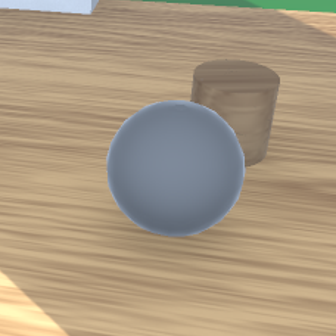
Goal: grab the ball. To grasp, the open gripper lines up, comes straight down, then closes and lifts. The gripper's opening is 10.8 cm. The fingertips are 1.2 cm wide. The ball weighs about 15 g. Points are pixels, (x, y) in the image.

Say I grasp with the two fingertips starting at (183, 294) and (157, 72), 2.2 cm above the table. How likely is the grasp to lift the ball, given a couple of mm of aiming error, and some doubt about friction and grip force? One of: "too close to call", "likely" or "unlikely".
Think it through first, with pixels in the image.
Way in: clear.
The fingers overlap it by 1.4 cm from their tips.
Width at the pads: 3.4 cm
Once gripped, the pads press on it about 10° from head-on.
Weight: about 15 g
Center of mass: (174, 168), 0.2 cm horizontally from the middle of where it's gripped
The pads can hold that.
Answer: likely
